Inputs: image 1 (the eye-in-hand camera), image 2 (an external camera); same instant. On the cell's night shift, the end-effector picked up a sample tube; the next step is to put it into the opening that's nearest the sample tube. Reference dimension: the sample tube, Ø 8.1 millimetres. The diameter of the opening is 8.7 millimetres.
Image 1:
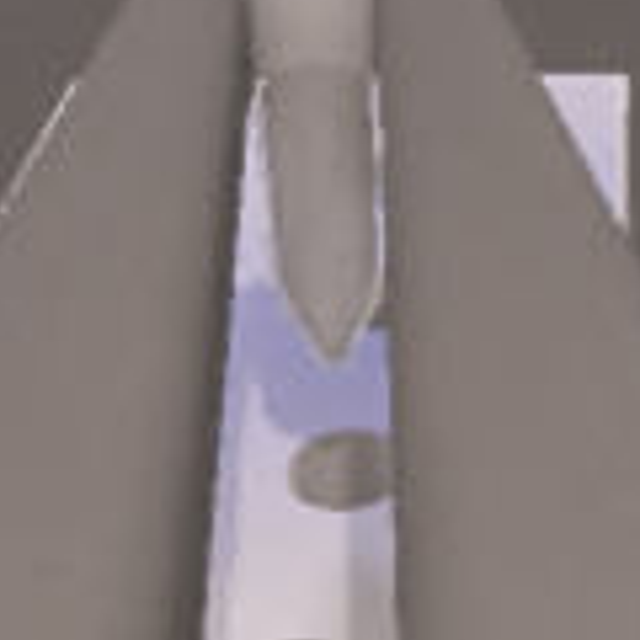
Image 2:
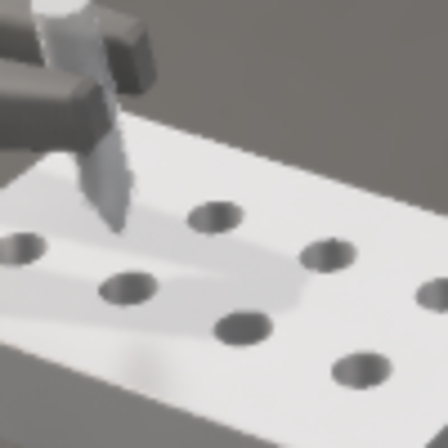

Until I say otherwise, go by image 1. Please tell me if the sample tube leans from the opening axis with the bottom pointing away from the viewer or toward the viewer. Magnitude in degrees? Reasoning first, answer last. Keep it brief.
Bottom at (334, 362)
20 mm back along its center line: (317, 110)
If it were straight, that would be at (303, 107)
The difference has a component of 4.6 px toward the viewer
At about 7.68 px/mm, that's 4.6 / 7.68 = 0.6 mm
Its upper end leans asin(0.6 / 20) = 2° that way, so its bottom points away from the viewer
So: away, 2 degrees
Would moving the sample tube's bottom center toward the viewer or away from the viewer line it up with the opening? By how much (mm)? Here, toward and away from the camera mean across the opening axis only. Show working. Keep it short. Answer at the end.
Image 1: bottom at (334, 362), opening at (346, 468)
Image 2: bottom at (119, 234), opening at (129, 288)
Let g be the gap along the axis, d the offset away from image 1's camera, and s the offset to the right in image 1
s ≈ 0.0 mm
In image 1 it looks 7.1 mm out along the axis: 0.77 g + 0.64 d = 7.1
In image 2 it looks 7.6 mm out along the axis: 0.83 g - 0.29 d - 0.48 s = 7.6
Solving: g = 9.2 mm, d = 0.1 mm
So: toward, 0.1 mm
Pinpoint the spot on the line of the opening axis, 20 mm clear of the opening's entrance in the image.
(317, 230)
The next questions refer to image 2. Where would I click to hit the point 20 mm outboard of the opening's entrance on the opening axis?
(106, 168)
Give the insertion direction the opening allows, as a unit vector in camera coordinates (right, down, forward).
[0.03, 0.71, 0.70]
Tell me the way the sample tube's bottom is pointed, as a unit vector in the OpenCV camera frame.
[0.07, 0.69, 0.72]
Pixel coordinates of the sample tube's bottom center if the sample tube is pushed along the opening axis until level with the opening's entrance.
(129, 288)
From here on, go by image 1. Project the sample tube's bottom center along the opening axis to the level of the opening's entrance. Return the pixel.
(346, 467)
